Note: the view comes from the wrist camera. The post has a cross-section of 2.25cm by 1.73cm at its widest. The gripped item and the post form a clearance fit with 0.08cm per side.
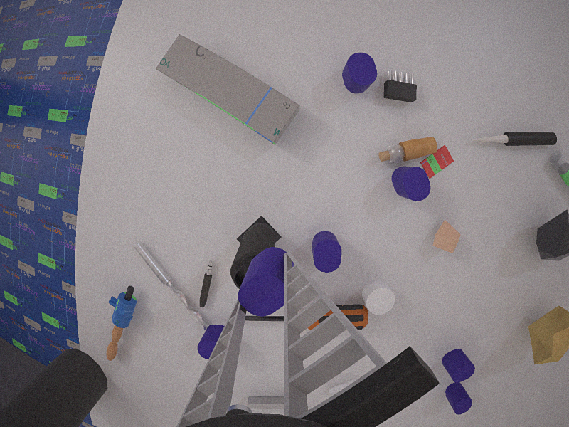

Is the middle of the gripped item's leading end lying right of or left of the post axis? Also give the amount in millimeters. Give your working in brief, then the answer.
Leading end at (271, 266), post at (250, 276)
Gap along the axis ≈ 7.7 mm
Pushed straight on, it lands at (271, 261)
Its miss has a component of 19.2 px right
Scale that way ≈ 1.62 px/mm
Offset = 19.2 / 1.62 = 11.9 mm
Answer: 11.9 mm right
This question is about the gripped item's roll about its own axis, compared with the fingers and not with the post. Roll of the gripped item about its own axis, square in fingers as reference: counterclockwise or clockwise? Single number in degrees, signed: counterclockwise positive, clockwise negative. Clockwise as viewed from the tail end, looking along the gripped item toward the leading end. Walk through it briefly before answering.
Across its leading end, its midline runs from (258, 253) to (284, 278)
Square in the fingers, that would run from (258, 253) to (284, 278)
So it's rolled about 0°
Answer: 0
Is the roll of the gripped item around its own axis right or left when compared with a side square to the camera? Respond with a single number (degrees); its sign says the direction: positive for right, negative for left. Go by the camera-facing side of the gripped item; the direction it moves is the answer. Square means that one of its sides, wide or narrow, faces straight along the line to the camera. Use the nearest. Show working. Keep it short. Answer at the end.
Across its leading end, its midline runs from (258, 253) to (284, 278)
Square to the camera, that would run from (253, 261) to (289, 271)
So it's rolled about 32° right
Answer: 32
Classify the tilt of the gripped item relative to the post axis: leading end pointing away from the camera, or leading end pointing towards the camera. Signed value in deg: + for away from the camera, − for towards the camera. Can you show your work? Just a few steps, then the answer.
If it were straight, the gripped item would be seen about 22° from end-on
It's seen about 30° from end-on
Its tail end leans 30 - 22 = 8° away from the camera, so its leading end points towards the camera
Answer: -8
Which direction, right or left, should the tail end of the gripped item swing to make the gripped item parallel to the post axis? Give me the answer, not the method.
right
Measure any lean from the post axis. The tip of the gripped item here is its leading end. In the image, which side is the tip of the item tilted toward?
Right
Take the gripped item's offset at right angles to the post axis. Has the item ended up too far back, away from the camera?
No
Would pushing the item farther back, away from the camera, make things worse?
No
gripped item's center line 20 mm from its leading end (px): (266, 284)
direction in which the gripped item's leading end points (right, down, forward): [0.11, -0.34, 0.93]
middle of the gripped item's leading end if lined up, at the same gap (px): (248, 282)
